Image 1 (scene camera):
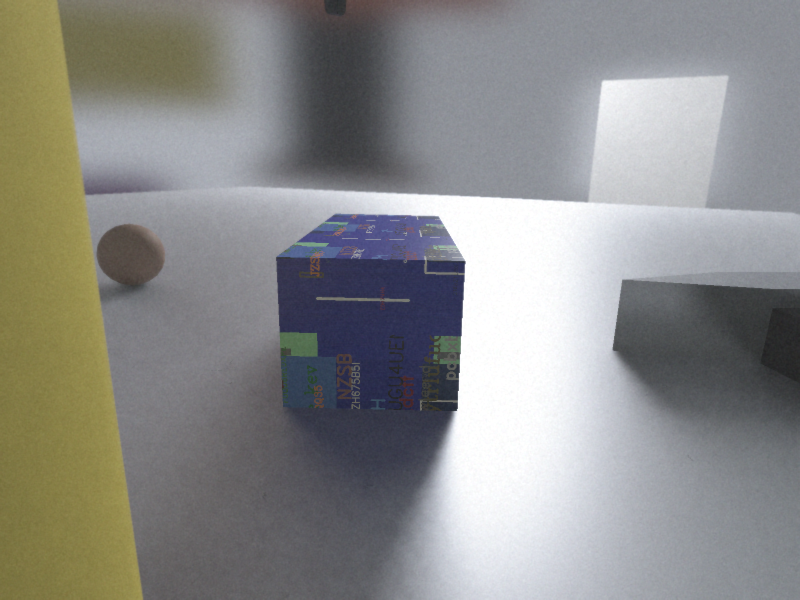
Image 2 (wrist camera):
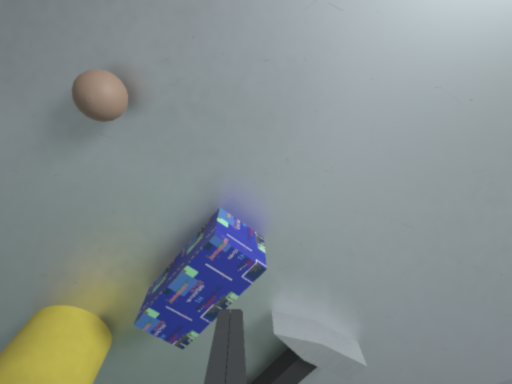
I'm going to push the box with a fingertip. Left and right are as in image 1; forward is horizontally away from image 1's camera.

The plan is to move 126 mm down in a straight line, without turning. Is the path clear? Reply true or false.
true
